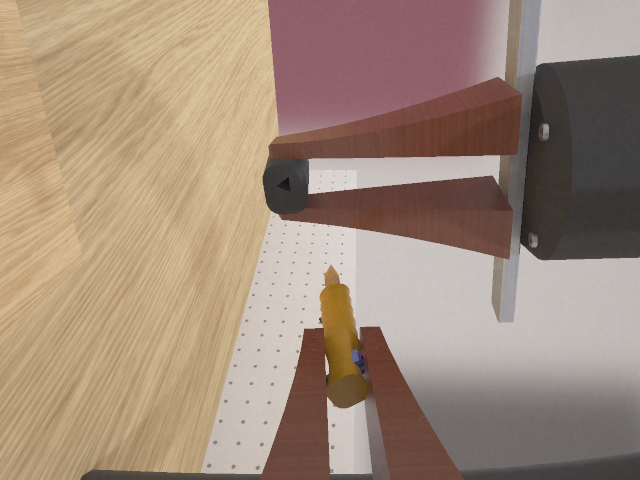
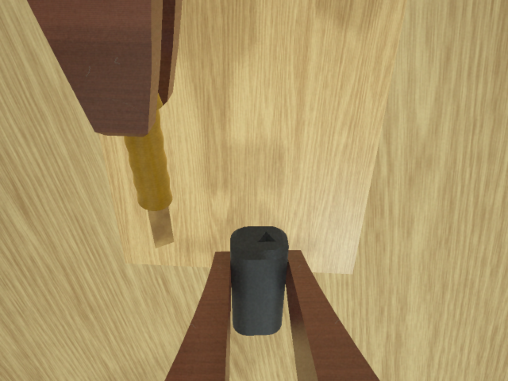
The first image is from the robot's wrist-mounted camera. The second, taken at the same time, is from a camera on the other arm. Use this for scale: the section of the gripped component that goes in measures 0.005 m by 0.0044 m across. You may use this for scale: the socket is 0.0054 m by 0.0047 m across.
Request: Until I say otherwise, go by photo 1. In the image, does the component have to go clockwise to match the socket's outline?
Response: Yes.
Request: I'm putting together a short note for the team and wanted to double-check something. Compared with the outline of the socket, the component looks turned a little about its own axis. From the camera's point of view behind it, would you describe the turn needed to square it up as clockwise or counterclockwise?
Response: Clockwise
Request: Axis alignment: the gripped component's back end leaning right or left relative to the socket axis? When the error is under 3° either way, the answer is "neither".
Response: neither
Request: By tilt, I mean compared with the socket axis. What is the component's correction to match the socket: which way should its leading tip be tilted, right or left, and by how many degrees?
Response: Right, 2 degrees
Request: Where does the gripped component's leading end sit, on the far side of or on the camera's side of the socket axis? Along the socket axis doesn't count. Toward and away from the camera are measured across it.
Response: far side
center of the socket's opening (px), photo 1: [284, 185]
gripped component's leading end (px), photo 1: [331, 271]
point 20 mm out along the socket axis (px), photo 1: [281, 208]
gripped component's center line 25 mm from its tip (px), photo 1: [337, 313]
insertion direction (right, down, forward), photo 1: [-0.03, -0.43, 0.90]
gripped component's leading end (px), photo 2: [163, 241]
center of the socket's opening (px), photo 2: [266, 238]
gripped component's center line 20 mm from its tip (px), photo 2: [151, 180]
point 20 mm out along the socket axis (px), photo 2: [269, 185]
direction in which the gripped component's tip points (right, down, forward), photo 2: [-0.03, 0.80, 0.60]
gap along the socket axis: 11.0 mm
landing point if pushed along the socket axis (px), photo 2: [168, 270]
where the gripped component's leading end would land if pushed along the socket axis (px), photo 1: [330, 255]
